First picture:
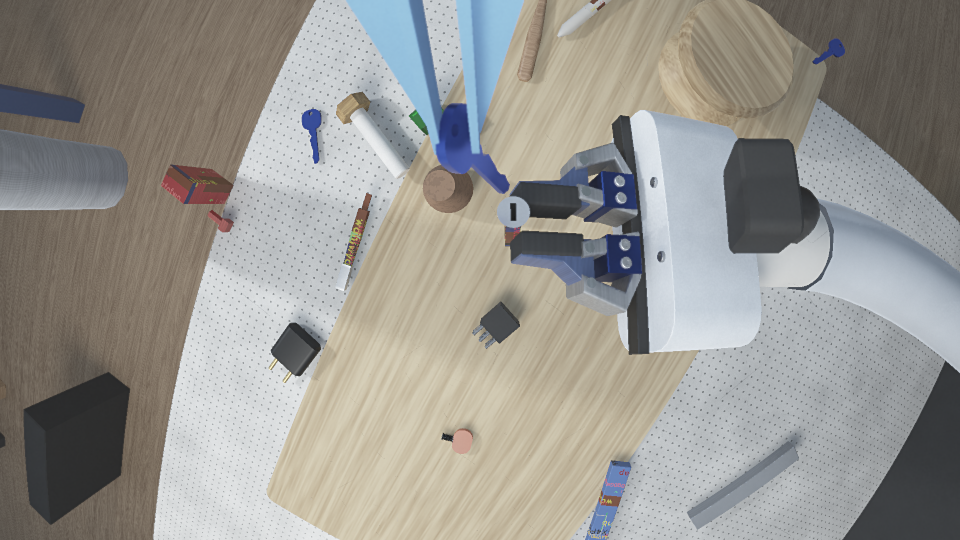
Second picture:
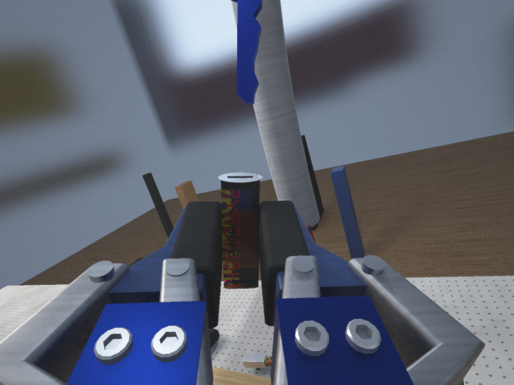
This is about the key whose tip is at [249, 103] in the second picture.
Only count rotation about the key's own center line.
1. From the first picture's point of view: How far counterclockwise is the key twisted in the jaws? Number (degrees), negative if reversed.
-16
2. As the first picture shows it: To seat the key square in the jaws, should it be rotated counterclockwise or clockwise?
Counterclockwise
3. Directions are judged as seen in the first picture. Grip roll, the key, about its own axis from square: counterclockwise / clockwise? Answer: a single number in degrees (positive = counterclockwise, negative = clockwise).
-16
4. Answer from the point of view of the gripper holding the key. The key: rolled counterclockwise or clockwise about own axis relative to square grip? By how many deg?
Clockwise, 16 deg
